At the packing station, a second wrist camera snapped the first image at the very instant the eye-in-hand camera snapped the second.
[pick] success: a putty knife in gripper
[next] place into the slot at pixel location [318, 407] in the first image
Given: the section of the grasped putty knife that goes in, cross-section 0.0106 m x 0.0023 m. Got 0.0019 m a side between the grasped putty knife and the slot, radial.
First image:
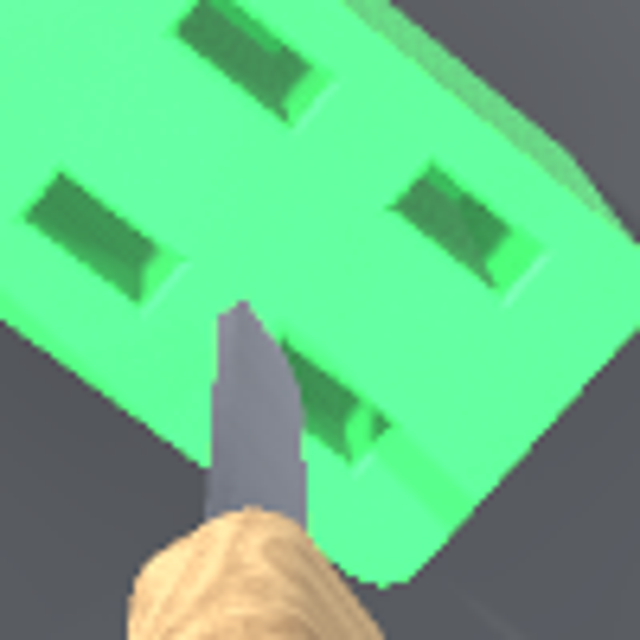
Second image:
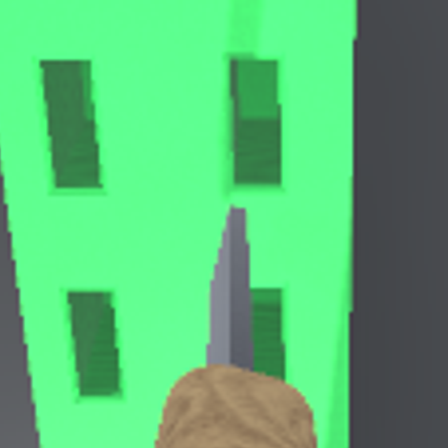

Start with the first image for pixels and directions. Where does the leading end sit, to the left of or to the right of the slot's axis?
Left

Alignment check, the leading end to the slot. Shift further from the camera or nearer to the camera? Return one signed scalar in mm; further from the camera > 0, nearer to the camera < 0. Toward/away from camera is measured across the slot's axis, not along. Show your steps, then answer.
The first image: leading end at (258, 326), slot at (318, 407)
The second image: leading end at (227, 230), slot at (256, 124)
Let g be the gap along the axis, d the offset away from the first image's camera, and s the offset to the right in the first image
s ≈ -4.6 mm
In the first image it looks -8.6 mm out along the axis: 0.35 g + 0.94 d + 0.03 s = -8.6
In the second image it looks 12.1 mm out along the axis: 0.21 g - 0.76 d - 0.61 s = 12.1
Solving: g = 5.0 mm, d = -10.9 mm
So: +10.9

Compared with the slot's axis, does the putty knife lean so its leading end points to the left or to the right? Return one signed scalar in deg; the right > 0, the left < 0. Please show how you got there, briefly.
Leading end at (258, 326)
50 mm back along its center line: (260, 539)
If it were straight, that would be at (282, 534)
The difference has a component of 21.8 px to the left
At about 13.49 px/mm, that's 21.8 / 13.49 = 1.6 mm
Its back end leans asin(1.6 / 50) = 2° that way, so its leading end points to the right
So: +2

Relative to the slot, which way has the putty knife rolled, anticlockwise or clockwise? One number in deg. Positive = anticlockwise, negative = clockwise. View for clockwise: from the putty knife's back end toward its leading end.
-16
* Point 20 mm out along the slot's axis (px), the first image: (331, 482)
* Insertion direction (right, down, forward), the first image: [-0.09, -0.33, 0.94]
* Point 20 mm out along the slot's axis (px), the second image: (254, 166)
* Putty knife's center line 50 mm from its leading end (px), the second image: (228, 392)
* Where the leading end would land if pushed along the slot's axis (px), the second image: (228, 219)
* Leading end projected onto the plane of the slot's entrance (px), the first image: (257, 312)
